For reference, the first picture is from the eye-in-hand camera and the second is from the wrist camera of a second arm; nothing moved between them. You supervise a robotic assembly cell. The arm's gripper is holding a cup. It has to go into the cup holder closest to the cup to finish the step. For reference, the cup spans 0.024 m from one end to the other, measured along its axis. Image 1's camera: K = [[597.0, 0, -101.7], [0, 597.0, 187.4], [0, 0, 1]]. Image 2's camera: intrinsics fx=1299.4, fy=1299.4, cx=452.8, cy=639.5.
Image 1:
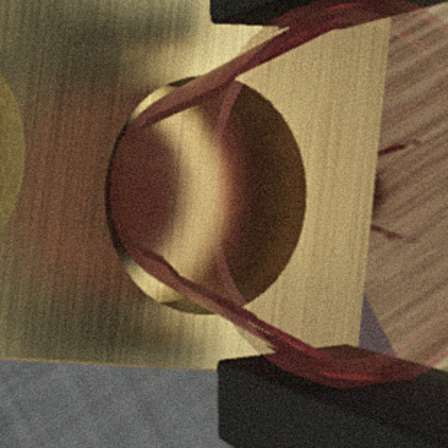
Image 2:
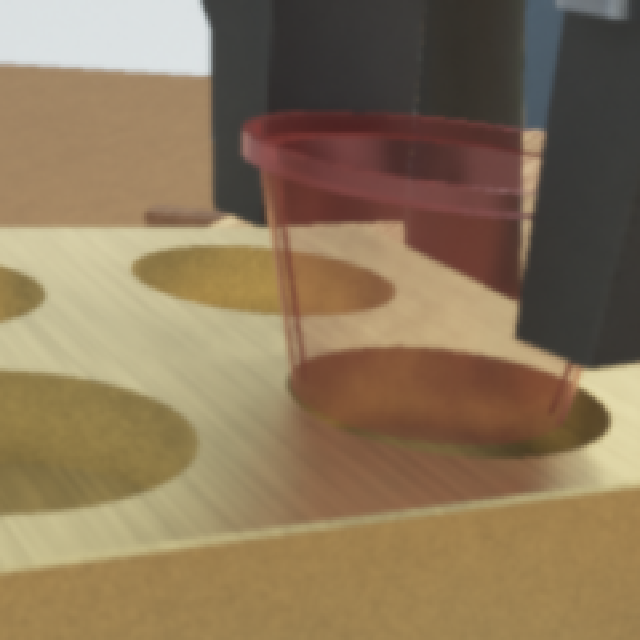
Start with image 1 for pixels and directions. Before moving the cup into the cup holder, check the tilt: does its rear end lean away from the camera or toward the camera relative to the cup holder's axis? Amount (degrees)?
0°
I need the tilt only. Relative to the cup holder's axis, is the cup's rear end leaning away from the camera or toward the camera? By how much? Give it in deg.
0°
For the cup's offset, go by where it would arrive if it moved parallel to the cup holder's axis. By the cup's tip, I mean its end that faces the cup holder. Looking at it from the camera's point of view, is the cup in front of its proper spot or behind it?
front
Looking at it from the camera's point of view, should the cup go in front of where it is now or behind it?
behind
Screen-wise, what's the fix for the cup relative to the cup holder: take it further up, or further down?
Take it further down on the screen.
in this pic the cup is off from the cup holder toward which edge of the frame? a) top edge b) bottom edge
a
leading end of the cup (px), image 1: [199, 189]
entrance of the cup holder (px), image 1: [210, 195]
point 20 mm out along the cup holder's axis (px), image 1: [352, 198]
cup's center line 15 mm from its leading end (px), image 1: [296, 190]
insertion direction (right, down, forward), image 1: [-0.25, -0.01, 0.97]
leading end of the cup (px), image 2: [430, 394]
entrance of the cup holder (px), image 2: [450, 396]
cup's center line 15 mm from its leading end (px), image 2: [446, 244]
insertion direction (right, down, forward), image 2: [-0.12, 0.87, 0.48]
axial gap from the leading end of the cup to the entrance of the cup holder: 0.2 mm
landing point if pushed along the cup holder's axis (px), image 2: [430, 396]
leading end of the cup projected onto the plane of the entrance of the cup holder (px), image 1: [198, 189]
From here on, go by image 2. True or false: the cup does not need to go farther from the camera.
False
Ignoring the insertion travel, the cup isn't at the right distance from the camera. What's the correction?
Move it farther from the camera.
